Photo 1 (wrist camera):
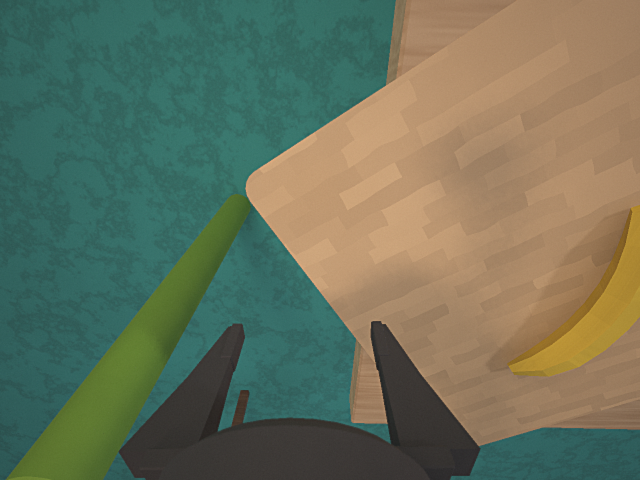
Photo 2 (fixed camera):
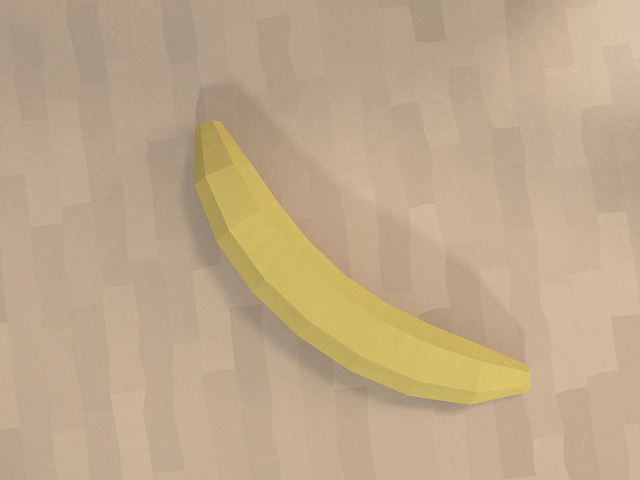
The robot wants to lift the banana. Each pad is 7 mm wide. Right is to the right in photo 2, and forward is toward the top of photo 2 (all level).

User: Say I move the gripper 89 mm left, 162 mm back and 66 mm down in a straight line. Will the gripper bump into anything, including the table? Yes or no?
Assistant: Yes
